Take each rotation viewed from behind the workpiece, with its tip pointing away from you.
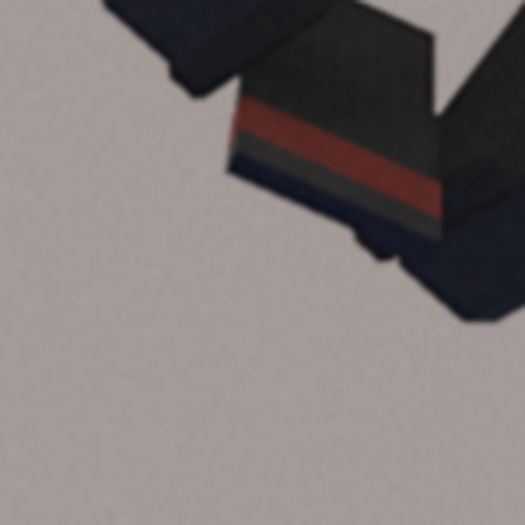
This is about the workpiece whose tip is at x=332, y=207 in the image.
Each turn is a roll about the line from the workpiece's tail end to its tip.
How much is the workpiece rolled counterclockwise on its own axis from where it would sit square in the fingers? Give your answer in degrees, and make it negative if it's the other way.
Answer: -17

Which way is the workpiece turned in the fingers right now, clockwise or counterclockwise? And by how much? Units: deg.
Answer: clockwise, 17°
